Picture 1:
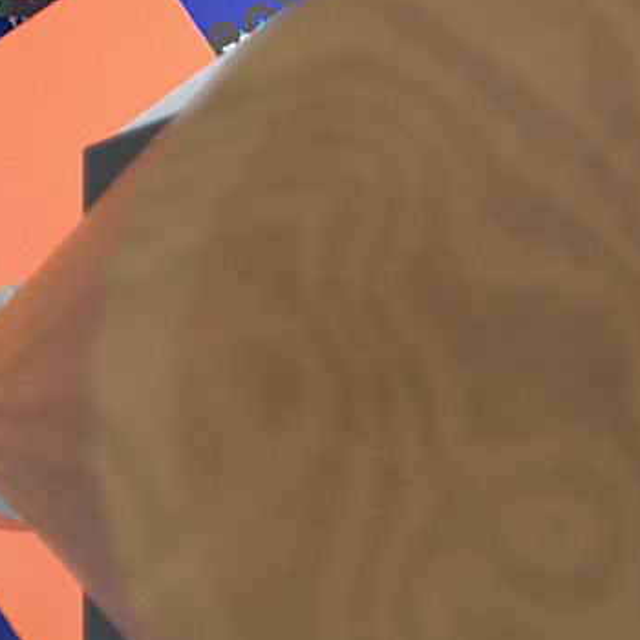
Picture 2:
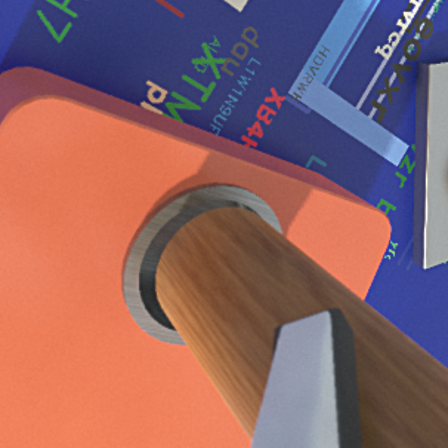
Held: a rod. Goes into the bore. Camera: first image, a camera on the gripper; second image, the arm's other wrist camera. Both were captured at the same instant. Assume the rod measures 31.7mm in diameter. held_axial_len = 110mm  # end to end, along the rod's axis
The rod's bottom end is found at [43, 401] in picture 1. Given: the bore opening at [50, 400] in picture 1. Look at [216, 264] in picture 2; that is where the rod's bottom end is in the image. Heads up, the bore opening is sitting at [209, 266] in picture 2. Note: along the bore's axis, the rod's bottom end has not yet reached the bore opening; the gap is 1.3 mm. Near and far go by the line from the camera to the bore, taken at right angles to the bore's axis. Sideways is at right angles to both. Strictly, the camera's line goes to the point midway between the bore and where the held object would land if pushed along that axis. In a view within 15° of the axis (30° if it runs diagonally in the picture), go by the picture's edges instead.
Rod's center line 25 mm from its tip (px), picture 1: [72, 401]
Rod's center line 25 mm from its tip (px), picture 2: [260, 313]
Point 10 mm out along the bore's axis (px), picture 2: [225, 284]
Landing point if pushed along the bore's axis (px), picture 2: [214, 262]
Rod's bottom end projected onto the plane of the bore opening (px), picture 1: [41, 401]
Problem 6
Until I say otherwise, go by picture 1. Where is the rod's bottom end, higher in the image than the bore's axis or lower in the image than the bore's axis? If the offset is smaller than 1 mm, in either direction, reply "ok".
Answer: ok
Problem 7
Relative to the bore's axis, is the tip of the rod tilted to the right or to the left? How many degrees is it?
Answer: 0°
